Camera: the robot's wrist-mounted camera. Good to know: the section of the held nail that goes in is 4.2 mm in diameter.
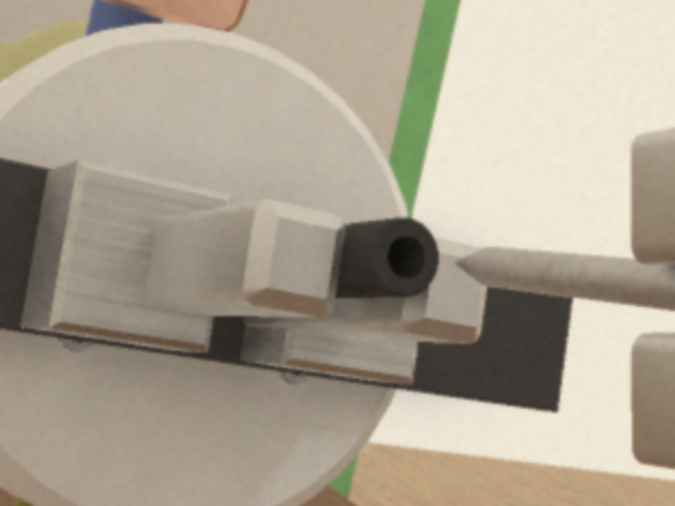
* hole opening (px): [406, 257]
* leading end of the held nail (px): [457, 262]
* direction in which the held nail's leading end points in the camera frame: [-0.53, -0.08, 0.84]
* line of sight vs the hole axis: 30°
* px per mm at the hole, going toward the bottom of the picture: 9.2
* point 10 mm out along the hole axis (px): [455, 253]
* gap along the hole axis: 4 mm
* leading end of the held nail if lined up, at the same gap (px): [426, 255]
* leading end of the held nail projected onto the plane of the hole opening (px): [437, 263]
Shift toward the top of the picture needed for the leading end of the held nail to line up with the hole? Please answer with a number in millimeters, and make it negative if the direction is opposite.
1
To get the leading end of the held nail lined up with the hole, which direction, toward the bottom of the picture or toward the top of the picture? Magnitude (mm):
up, 1 mm
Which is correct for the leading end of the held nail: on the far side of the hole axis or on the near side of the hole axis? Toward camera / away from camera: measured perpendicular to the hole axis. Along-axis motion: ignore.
far side
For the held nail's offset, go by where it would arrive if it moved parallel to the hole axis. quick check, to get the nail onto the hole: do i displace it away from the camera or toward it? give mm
toward the camera, 4 mm
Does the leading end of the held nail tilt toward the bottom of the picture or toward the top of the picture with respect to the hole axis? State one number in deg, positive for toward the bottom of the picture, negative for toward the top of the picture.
-5
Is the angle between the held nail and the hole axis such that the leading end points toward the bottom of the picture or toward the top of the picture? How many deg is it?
up, 5°
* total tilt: 5°
